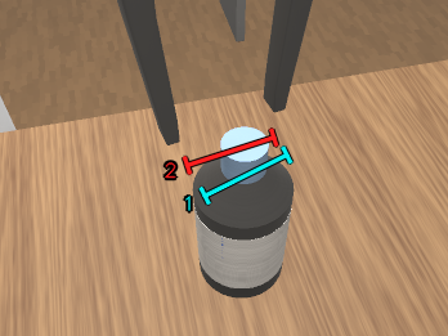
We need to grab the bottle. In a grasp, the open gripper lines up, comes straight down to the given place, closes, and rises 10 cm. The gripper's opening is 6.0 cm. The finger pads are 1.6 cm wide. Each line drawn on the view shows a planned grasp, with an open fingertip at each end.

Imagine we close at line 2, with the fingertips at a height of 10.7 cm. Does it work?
No.
